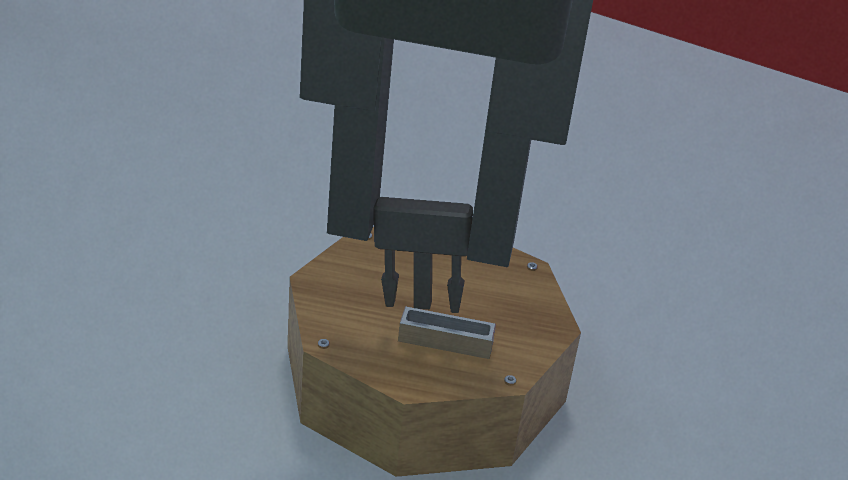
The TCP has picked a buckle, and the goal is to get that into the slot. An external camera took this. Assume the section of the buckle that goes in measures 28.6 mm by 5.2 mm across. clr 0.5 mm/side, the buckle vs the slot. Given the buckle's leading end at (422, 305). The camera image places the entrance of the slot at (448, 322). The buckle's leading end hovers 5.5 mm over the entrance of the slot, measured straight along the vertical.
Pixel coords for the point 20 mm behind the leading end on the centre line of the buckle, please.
(423, 258)
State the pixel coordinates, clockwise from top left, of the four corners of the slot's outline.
(408, 309), (491, 325), (488, 336), (405, 320)
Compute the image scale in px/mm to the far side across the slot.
1.8
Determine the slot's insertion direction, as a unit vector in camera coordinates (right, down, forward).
[-0.09, 0.81, 0.58]
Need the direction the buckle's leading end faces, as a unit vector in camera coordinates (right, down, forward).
[0.00, 0.84, 0.55]
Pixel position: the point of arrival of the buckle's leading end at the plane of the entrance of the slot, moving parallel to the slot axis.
(421, 317)
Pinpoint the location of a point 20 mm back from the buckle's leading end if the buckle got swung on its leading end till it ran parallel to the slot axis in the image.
(428, 259)
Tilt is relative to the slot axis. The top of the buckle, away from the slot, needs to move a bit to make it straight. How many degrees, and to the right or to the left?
5° to the right
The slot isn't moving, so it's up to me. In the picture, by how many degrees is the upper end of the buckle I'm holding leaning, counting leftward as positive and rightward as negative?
5°
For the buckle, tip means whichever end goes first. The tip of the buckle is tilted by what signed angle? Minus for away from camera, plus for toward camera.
+2°
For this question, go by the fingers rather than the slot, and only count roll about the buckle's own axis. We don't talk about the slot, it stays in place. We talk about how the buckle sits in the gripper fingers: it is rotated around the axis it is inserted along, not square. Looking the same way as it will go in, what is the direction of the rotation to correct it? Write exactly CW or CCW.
CW
